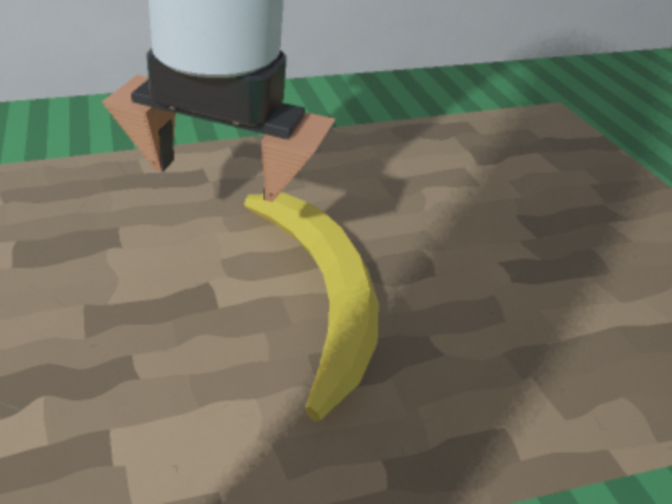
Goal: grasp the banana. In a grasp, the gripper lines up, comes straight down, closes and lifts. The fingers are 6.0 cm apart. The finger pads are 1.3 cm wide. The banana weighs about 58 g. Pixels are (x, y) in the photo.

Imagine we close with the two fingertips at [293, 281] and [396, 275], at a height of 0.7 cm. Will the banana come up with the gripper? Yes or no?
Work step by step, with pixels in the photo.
Way in: clear.
The fingers overlap it by 1.5 cm from their tips.
Width at the pads: 2.6 cm
Once gripped, the pads press on it about 5° from head-on.
Weight: about 58 g
Center of mass: [328, 274], 1.0 cm horizontally from the middle of where it's gripped
The pads can hold that.
Answer: Yes
